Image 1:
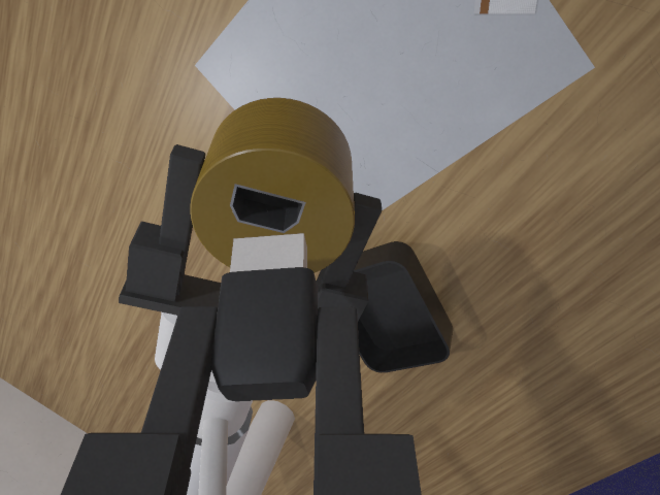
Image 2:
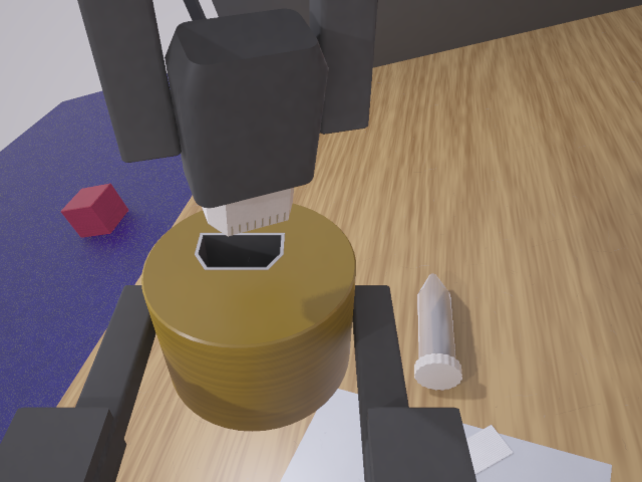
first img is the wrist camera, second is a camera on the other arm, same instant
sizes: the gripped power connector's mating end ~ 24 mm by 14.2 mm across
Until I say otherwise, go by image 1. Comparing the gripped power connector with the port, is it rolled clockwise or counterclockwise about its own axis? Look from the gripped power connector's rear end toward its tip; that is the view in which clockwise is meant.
Counterclockwise
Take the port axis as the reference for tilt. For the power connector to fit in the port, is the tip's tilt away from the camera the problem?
No
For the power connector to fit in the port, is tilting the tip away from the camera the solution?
Yes
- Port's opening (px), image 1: (265, 210)
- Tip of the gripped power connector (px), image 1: (272, 247)
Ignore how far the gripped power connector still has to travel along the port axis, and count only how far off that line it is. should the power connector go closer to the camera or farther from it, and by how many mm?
closer to the camera, 2.6 mm
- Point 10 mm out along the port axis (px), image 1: (262, 227)
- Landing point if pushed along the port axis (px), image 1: (276, 218)
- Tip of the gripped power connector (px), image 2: (249, 208)
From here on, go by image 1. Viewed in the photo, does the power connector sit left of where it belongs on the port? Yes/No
No
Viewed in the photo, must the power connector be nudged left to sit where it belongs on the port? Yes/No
Yes
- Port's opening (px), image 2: (239, 250)
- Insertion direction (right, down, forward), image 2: [0.00, 0.75, 0.66]
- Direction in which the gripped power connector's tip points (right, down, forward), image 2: [-0.10, 0.58, 0.81]
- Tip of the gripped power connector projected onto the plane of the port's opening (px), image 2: (254, 255)
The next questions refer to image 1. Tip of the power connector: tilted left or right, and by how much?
Left by 4°
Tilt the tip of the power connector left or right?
Right
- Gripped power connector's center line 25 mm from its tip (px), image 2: (248, 139)
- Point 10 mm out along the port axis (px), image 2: (236, 224)
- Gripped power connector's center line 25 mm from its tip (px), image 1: (268, 311)
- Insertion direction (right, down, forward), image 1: [0.02, -0.65, 0.76]
